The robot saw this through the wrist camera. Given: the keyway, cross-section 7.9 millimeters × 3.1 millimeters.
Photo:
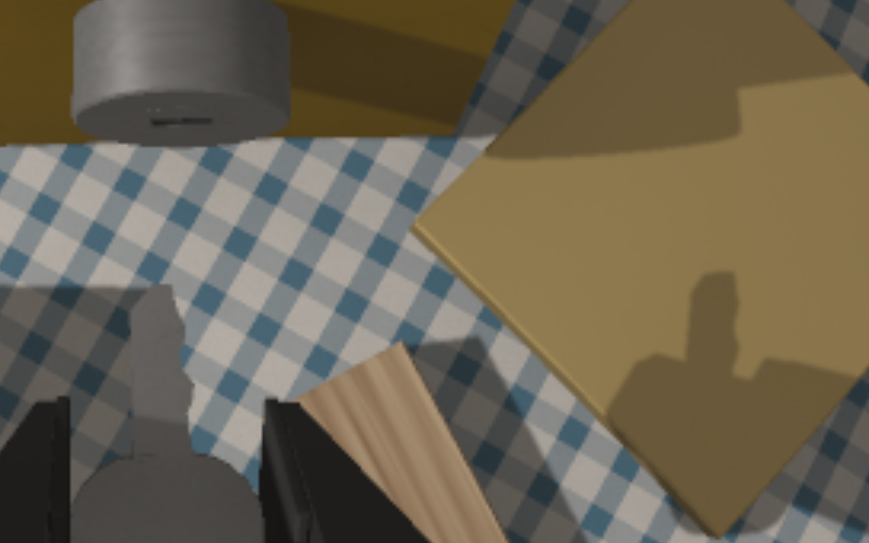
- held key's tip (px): (161, 284)
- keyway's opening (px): (181, 121)
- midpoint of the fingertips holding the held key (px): (165, 454)
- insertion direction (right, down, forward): [0.00, -1.00, 0.06]
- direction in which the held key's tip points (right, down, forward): [-0.02, -1.00, -0.06]
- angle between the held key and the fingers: 69°
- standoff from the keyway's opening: 23.6 mm
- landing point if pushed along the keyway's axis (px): (160, 89)

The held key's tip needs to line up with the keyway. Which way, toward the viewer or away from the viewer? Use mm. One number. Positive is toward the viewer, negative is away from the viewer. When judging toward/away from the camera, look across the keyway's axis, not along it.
-14.4

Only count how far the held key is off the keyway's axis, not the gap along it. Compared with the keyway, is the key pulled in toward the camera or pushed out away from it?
Pulled in

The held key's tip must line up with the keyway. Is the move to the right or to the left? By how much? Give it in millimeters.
2.7 mm right

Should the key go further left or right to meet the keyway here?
right

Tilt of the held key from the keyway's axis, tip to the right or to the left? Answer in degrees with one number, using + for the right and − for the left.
-1

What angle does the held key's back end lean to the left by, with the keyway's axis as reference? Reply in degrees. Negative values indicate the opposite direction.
-1

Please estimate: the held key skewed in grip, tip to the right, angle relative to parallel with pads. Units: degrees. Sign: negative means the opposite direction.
-2
